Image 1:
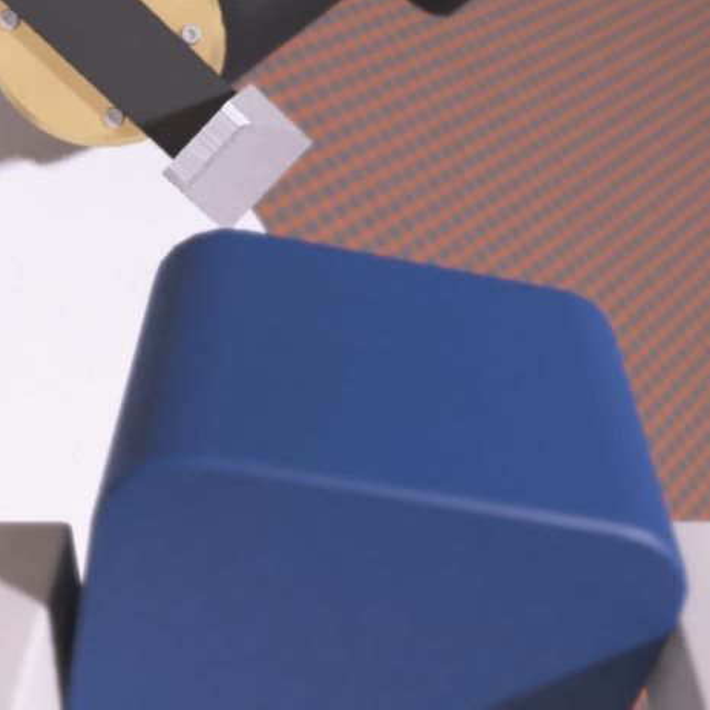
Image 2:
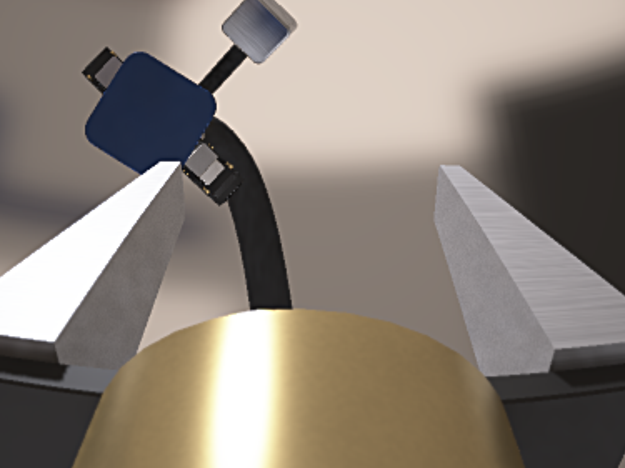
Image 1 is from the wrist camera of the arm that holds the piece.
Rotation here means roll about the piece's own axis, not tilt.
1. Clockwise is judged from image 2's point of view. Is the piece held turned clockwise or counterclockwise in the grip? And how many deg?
counterclockwise, 12°

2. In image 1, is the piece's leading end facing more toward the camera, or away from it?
away

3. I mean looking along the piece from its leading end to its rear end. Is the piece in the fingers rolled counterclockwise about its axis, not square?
yes
